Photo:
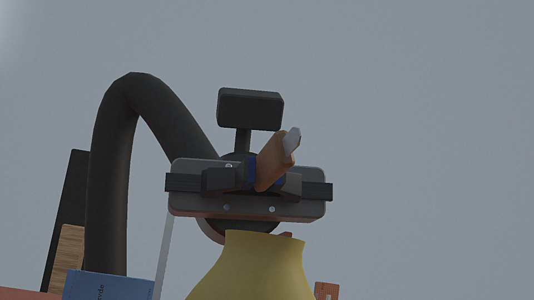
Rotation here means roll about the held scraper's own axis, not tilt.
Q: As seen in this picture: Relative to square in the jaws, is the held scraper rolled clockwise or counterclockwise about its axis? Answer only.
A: counterclockwise
